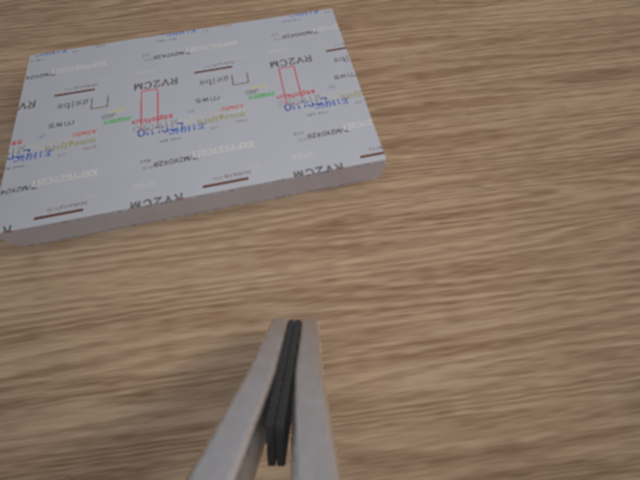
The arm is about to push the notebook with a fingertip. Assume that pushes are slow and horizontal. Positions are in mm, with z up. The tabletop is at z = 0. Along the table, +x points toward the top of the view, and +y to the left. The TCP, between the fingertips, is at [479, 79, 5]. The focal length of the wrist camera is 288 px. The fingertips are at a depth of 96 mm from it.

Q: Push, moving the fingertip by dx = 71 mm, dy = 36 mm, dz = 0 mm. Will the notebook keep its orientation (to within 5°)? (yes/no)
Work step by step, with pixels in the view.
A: The push goes from [295, 334] to [216, 159].
In the view, it goes mostly up.
The center of mass is at [196, 113].
The push's line passes through the center of mass.
Pushing up, through the center of mass, slides it with almost no turn.
Answer: yes
